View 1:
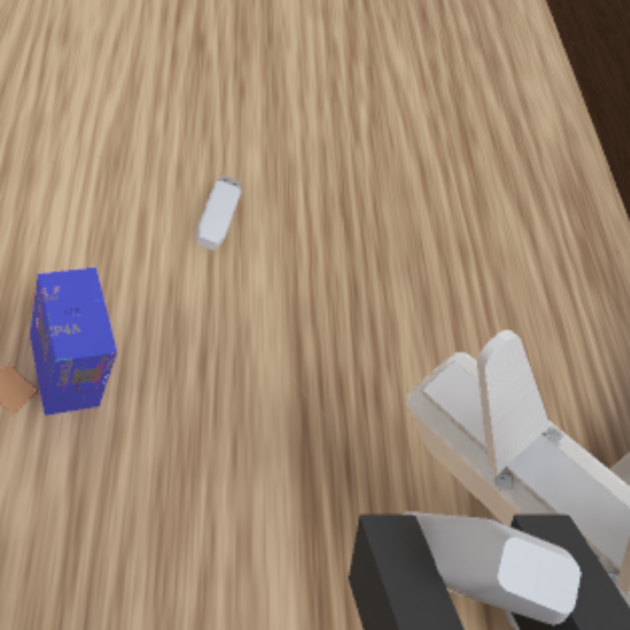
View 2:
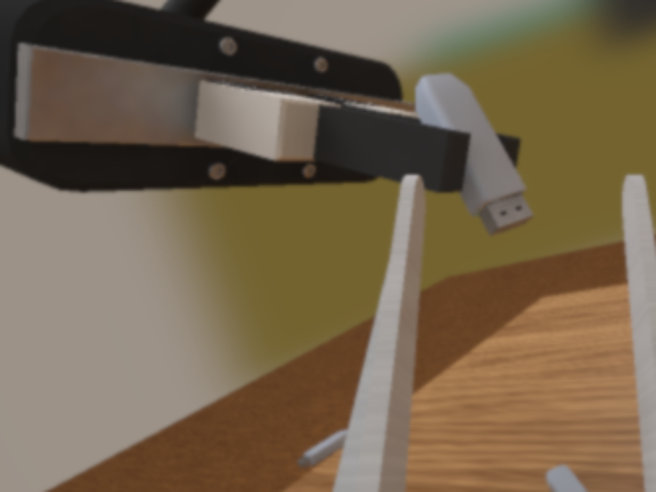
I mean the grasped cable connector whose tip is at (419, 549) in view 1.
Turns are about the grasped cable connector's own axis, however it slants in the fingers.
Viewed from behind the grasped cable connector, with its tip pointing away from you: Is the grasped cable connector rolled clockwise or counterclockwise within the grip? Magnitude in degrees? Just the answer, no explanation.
22 degrees clockwise
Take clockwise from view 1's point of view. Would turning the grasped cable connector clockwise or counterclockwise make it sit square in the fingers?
Counterclockwise
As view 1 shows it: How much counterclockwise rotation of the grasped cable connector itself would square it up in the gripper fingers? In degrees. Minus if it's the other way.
+22
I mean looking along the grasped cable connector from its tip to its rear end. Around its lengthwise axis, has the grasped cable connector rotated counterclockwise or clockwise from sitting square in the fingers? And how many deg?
22 degrees counterclockwise
